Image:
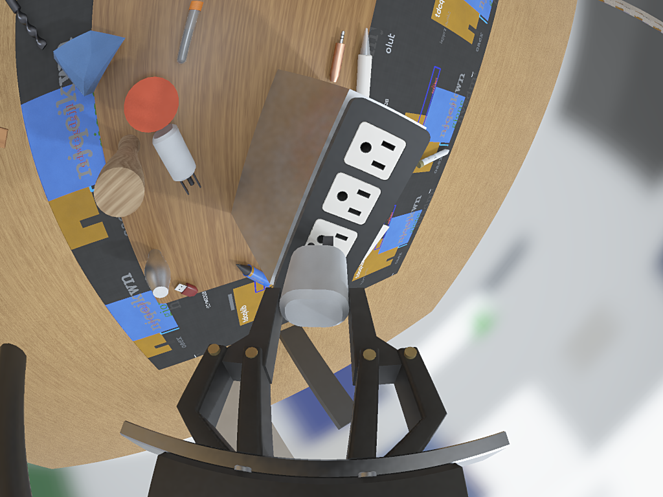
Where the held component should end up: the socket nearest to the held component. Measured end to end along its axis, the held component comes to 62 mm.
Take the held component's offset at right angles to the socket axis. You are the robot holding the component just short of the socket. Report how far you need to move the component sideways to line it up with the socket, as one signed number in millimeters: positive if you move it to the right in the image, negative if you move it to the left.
+6.4 mm

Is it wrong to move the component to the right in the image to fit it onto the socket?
No

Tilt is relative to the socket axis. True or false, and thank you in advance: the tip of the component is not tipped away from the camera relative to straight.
False

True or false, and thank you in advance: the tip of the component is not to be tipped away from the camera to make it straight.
True

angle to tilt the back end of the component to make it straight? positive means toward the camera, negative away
-2.8°

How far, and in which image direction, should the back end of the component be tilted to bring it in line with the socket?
2.2° to the right

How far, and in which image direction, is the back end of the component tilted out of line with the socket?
2.2° to the left

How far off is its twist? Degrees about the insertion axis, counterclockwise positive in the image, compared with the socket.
+23.0

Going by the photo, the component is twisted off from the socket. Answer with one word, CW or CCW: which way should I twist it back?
CW

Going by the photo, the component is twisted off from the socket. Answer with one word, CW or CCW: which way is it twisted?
CCW
